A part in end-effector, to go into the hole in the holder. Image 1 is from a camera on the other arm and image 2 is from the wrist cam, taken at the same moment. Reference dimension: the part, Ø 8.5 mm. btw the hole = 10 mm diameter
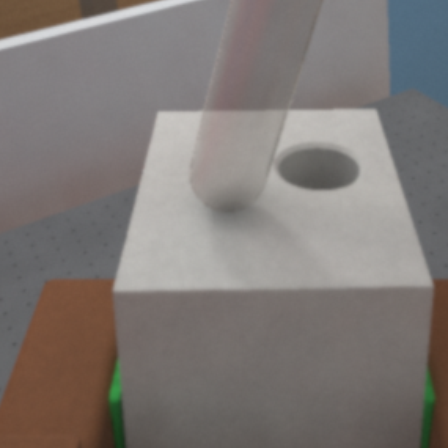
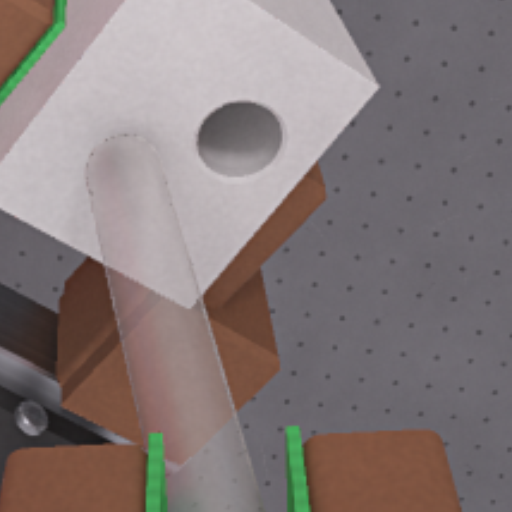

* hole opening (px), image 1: [319, 164]
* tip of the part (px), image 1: [220, 200]
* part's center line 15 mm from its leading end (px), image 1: [251, 90]
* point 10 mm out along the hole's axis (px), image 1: [320, 90]
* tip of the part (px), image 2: [117, 146]
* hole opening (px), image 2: [240, 142]
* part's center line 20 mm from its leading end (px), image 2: [153, 286]
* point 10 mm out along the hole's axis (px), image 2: [255, 189]
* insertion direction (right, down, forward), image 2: [-0.14, -0.39, 0.91]
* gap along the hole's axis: 0.4 mm
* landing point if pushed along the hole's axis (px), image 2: [117, 144]
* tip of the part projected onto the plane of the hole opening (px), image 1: [220, 203]

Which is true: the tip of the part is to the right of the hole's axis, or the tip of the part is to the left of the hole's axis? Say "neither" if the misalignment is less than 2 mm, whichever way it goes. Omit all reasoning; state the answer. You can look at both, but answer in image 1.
left

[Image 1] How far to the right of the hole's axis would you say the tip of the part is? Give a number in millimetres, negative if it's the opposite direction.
-11.5

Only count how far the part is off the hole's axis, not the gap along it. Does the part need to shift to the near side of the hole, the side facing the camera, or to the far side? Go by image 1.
far

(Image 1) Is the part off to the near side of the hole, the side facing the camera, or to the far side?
near

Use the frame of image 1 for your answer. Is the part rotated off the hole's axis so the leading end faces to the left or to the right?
left

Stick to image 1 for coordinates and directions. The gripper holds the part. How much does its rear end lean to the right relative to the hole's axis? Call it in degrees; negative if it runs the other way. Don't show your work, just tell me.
14

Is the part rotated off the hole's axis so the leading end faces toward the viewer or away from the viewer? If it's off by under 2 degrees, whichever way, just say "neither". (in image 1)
away
